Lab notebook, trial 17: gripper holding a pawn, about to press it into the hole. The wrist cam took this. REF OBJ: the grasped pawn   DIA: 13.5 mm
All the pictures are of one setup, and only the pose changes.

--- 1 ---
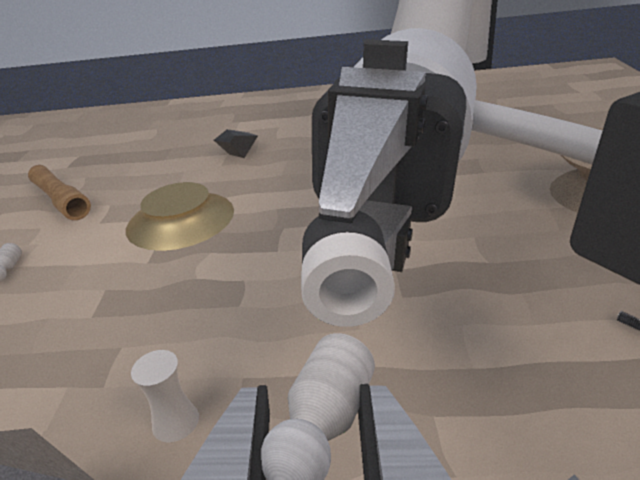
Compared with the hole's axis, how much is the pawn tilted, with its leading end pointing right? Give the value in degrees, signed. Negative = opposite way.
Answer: 21.0
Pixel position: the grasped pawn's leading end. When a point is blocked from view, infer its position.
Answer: (345, 358)
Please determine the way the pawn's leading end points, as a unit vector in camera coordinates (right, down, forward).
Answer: [0.37, -0.41, 0.83]

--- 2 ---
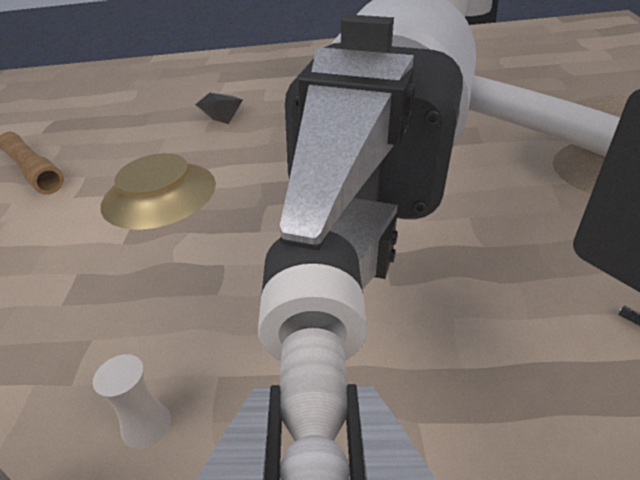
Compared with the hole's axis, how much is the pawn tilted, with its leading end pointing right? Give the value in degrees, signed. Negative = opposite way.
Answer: 0.0
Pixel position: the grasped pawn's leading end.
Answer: (312, 348)
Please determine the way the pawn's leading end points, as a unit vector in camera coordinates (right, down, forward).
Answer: [-0.01, -0.61, 0.79]

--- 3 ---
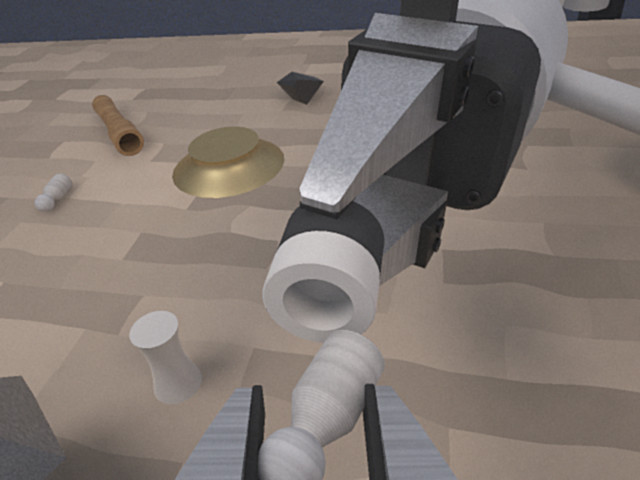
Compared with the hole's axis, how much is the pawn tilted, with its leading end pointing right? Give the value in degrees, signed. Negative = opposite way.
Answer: 17.4
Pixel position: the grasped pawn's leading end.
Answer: (356, 352)
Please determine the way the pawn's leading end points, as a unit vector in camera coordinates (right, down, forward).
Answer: [0.48, -0.56, 0.67]

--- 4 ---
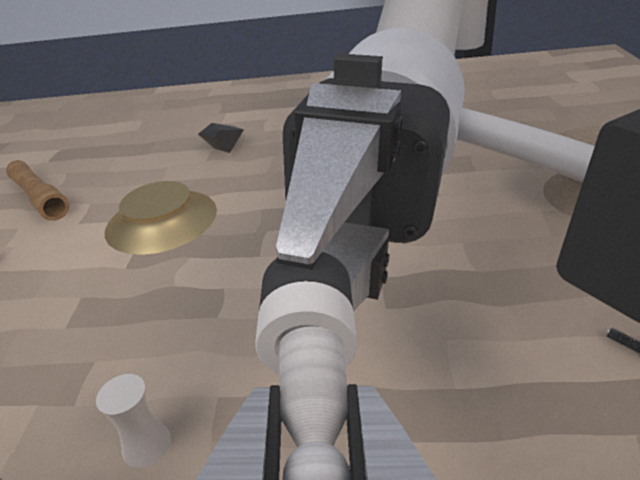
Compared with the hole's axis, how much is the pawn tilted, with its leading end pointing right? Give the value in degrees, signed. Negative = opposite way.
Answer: -1.5
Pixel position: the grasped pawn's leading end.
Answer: (311, 343)
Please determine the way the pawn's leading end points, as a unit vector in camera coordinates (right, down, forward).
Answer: [-0.03, -0.72, 0.69]

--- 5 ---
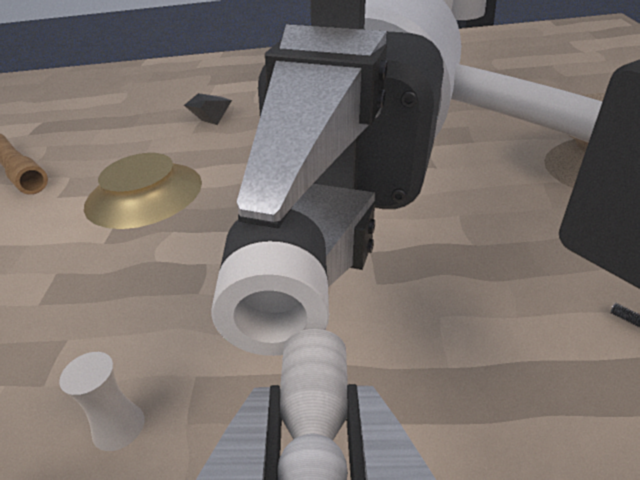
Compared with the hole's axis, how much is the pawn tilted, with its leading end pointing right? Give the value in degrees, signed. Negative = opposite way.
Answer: 1.6
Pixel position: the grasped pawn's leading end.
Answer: (314, 349)
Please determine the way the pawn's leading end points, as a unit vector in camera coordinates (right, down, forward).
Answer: [0.02, -0.59, 0.81]

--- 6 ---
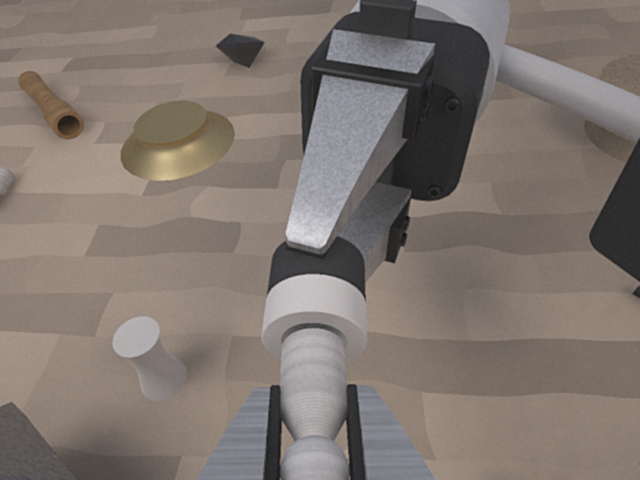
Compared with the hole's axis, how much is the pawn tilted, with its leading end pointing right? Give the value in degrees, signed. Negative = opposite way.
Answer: -3.0
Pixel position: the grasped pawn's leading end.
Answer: (312, 348)
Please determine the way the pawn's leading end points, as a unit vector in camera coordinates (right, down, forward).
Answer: [-0.01, -0.61, 0.79]
